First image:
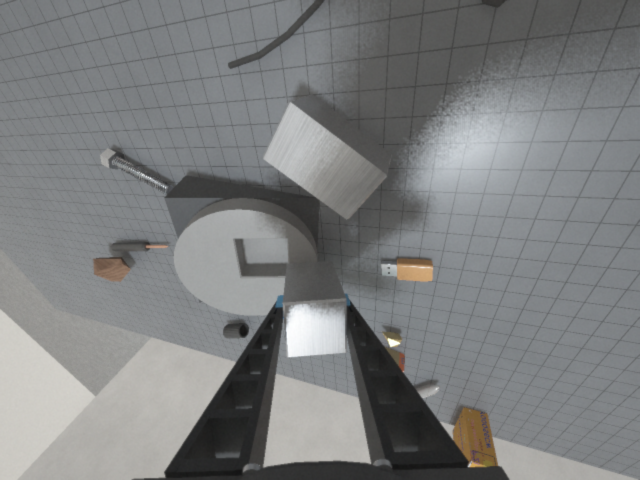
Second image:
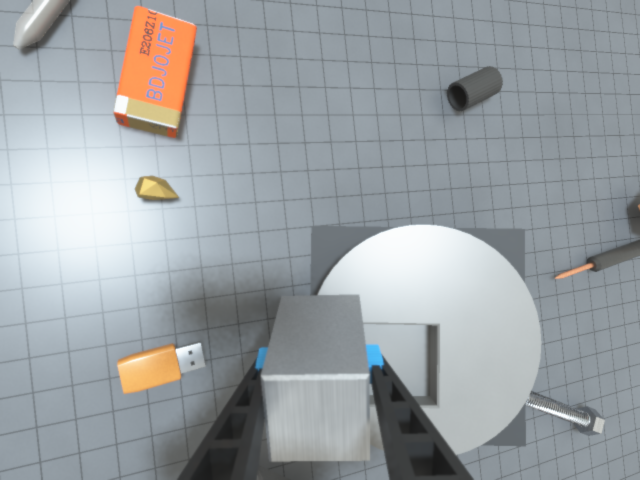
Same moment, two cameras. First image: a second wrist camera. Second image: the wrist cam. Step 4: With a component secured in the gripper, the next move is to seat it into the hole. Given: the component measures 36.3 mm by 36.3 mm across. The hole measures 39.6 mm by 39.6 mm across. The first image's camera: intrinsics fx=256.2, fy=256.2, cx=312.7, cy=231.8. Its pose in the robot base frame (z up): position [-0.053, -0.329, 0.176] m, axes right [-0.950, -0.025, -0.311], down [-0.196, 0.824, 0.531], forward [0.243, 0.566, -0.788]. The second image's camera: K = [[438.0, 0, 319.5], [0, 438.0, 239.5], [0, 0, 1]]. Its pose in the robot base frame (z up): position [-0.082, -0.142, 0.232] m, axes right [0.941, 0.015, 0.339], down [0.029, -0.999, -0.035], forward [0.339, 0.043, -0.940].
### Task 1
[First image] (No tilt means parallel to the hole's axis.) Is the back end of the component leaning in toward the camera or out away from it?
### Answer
toward
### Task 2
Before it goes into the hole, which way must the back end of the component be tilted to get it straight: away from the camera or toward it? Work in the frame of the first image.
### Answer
The back end must be tilted 21° away from the camera.
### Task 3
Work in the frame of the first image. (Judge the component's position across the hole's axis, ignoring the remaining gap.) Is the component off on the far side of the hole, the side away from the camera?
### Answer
Yes
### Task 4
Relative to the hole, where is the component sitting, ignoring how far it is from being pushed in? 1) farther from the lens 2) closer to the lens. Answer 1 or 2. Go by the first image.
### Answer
1
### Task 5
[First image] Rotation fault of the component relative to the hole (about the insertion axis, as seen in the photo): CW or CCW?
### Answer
CCW
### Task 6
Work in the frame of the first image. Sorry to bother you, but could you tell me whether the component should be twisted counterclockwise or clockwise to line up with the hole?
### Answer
Clockwise
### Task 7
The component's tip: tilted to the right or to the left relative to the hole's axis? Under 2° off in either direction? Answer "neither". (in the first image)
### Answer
neither
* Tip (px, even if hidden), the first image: [310, 282]
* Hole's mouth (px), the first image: [263, 259]
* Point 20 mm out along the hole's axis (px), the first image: [260, 277]
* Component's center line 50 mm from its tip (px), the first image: [314, 316]
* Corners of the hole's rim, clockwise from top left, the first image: [234, 239], [287, 239], [288, 276], [241, 277]
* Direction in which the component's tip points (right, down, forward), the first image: [-0.06, -0.24, 0.97]
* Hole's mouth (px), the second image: [397, 365]
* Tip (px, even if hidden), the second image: [321, 328]
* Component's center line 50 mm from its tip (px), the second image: [318, 395]
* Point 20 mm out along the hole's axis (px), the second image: [404, 375]
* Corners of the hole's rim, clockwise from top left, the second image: [358, 324], [437, 325], [437, 406], [357, 404]
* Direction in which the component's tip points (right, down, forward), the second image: [0.03, -0.31, 0.95]
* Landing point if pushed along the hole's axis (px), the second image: [322, 325]
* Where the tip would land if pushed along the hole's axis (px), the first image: [310, 275]
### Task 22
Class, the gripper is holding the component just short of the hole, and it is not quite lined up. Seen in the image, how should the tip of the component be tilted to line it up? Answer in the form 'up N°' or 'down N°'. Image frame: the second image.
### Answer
down 21°
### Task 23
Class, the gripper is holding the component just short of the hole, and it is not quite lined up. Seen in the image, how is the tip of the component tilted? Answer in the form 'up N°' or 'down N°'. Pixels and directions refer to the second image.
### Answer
up 21°
